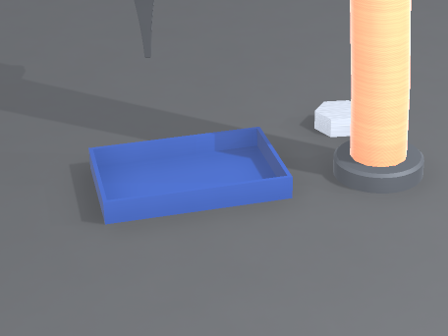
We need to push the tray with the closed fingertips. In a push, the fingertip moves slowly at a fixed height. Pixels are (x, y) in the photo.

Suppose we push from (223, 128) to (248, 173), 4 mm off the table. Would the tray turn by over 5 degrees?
Yes.
